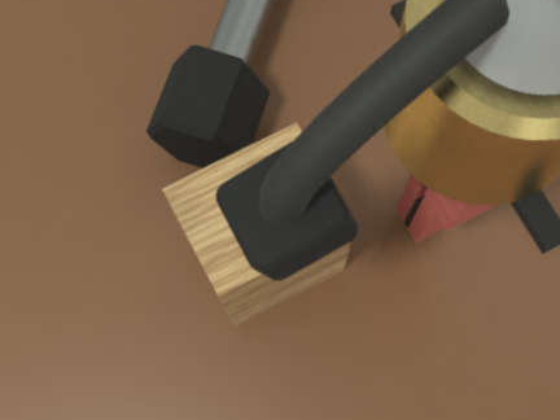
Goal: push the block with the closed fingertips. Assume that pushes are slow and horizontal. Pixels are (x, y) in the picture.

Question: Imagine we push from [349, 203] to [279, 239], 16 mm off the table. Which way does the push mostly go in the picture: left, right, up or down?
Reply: left

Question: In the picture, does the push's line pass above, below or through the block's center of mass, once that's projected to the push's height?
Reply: Through it

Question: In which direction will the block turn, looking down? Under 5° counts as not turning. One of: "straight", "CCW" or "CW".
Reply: straight
